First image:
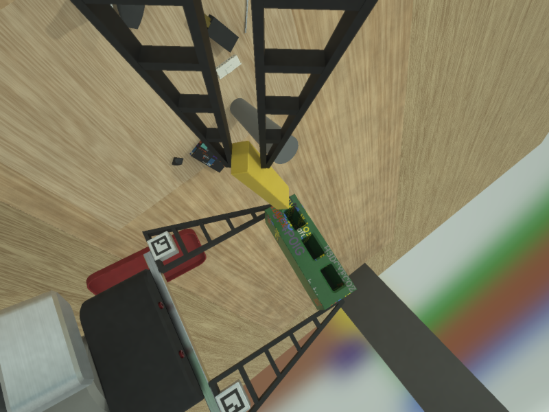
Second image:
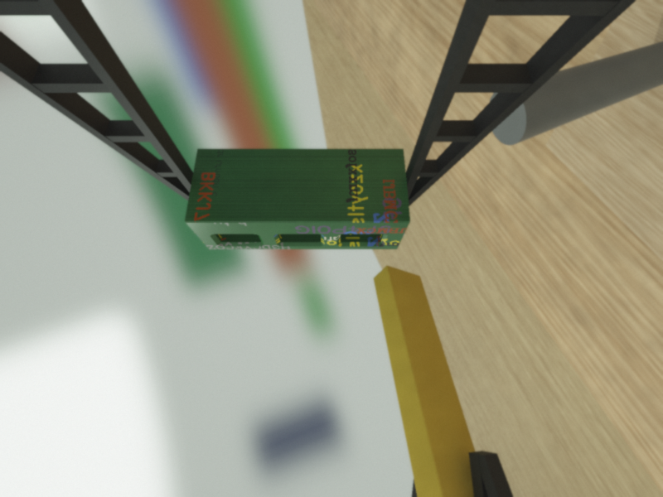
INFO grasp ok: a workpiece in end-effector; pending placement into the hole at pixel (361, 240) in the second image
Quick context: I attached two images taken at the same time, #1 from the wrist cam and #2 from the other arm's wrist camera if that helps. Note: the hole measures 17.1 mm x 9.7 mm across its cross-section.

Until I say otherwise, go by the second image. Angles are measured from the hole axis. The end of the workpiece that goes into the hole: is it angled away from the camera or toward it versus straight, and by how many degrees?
Away from the camera, 18°
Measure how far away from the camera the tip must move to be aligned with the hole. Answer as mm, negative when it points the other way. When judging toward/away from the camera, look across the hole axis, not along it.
2.0
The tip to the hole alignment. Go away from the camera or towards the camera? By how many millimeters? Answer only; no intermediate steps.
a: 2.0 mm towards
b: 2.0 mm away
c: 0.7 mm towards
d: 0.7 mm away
b
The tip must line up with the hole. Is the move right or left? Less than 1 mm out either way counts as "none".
Left
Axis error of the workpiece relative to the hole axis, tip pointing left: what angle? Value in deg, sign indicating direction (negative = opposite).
7
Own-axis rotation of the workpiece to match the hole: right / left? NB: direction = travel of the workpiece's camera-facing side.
Left
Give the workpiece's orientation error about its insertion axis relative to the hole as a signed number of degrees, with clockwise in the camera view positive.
31°
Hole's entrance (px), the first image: (294, 217)
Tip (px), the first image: (282, 197)
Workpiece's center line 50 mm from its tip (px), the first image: (256, 173)
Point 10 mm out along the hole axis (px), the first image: (296, 213)
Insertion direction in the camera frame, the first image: [-0.02, 0.34, 0.94]
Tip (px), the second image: (396, 276)
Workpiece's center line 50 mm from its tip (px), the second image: (433, 418)
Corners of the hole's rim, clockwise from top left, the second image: (340, 235), (384, 235), (380, 245), (340, 245)
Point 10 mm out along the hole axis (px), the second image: (362, 263)
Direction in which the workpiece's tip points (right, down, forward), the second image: [-0.08, -0.75, 0.66]
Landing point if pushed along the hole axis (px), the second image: (393, 236)
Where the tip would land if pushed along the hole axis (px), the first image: (281, 206)
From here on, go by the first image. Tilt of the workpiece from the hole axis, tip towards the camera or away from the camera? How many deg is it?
Away, 9°
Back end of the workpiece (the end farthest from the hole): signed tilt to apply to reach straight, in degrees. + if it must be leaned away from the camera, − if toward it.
9°
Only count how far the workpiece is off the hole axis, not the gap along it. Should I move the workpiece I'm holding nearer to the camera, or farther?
I should move it nearer.
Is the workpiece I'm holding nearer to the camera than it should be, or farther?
It's farther than it should be.
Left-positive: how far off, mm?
11.1 mm
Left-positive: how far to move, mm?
-11.1 mm
